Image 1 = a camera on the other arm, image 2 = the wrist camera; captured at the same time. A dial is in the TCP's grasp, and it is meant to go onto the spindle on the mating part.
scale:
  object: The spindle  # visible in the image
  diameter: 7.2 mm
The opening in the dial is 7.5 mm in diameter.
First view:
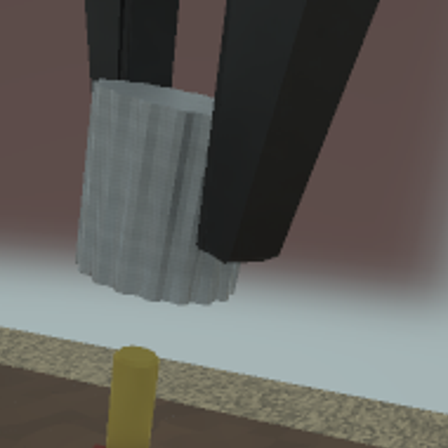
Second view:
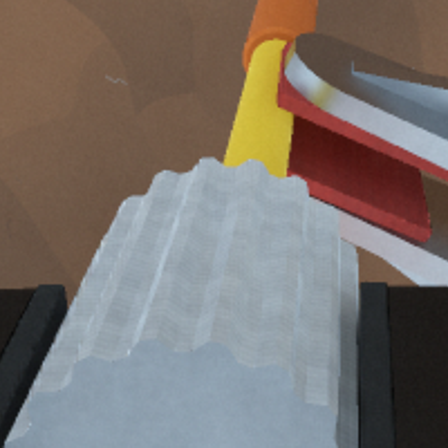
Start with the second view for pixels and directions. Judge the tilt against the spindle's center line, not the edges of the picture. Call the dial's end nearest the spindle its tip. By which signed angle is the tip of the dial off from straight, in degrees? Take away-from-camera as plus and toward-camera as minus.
+3.3°

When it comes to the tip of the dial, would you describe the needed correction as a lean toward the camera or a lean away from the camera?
Toward

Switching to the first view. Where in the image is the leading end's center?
(155, 275)

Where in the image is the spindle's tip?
(137, 353)

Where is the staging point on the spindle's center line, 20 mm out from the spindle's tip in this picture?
(151, 214)

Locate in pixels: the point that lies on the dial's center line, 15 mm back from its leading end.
(174, 161)

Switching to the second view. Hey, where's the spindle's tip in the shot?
(246, 213)

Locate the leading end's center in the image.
(228, 277)

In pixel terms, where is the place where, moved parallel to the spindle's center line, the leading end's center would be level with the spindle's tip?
(245, 198)

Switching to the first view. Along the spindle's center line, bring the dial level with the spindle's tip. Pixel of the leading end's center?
(146, 352)

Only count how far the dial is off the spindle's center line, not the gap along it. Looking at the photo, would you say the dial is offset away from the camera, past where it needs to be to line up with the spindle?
Yes

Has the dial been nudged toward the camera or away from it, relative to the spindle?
Away from it

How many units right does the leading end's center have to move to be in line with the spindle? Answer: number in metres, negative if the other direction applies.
-0.0015

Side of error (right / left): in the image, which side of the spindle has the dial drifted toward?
Right

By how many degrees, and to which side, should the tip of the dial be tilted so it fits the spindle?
3.1° to the right

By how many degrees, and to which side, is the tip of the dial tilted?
3.1° to the left
